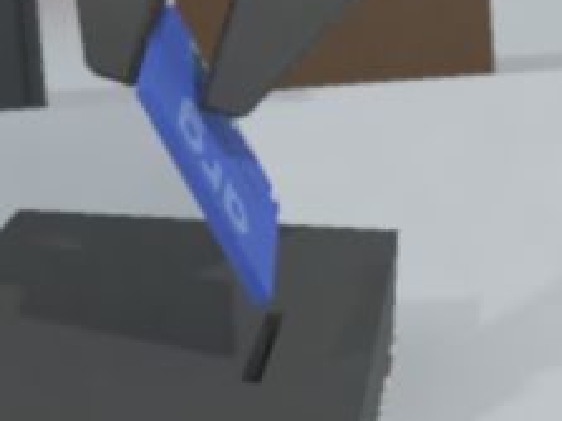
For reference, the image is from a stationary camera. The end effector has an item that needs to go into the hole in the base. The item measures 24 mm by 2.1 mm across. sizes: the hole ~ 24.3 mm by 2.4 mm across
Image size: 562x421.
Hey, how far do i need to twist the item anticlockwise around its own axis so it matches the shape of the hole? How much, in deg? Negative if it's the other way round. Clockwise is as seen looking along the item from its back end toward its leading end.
-2
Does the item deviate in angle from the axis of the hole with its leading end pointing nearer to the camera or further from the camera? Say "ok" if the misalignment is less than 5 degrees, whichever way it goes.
Further
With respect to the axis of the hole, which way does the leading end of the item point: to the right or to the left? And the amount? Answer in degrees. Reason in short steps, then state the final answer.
Leading end at (268, 251)
30 mm back along its center line: (160, 58)
If it were straight, that would be at (278, 20)
The difference has a component of 114.9 px to the left
At about 8.15 px/mm, that's 114.9 / 8.15 = 14.1 mm
Its back end leans asin(14.1 / 30) = 28° that way, so its leading end points to the right
=> Right, 28 degrees
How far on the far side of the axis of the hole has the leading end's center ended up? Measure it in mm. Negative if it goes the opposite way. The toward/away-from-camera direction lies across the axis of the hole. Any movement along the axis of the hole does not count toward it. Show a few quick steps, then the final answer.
Leading end at (268, 251), hole at (263, 345)
Gap along the axis ≈ 12.0 mm
Pushed straight in, it lands at (265, 342)
Its miss has a component of 3.5 px further from the camera
Scale that way ≈ 2.88 px/mm
Offset = 3.5 / 2.88 = 1.2 mm
=> 1.2
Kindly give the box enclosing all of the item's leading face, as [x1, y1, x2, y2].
[255, 201, 281, 306]
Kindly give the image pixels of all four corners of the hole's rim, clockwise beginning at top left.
(266, 312), (284, 313), (260, 383), (239, 382)
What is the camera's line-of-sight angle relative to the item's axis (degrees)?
64 degrees
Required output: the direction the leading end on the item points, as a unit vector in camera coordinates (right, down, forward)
[0.40, 0.85, 0.34]
